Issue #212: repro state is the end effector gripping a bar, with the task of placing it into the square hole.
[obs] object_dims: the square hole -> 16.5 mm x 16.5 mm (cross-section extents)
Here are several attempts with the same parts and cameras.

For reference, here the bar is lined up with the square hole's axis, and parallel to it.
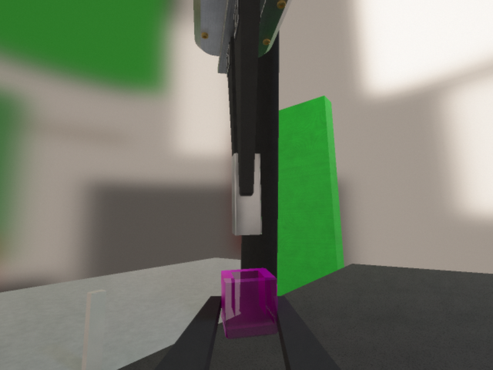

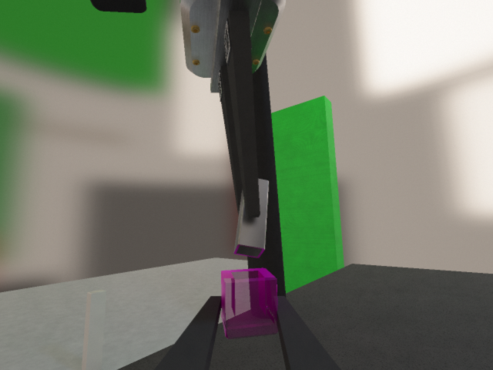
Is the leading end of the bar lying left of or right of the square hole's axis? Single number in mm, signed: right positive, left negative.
1.1
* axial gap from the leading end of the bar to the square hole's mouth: 13.8 mm

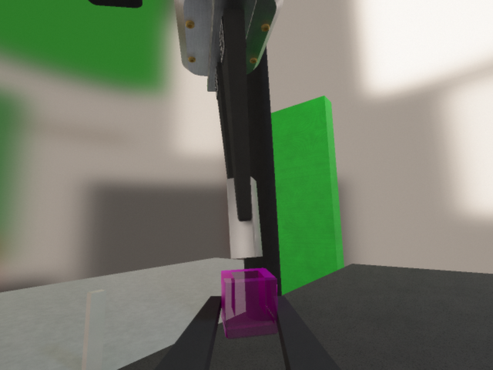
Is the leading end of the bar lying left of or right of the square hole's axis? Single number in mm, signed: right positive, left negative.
0.1
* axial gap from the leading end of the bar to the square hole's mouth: 9.9 mm
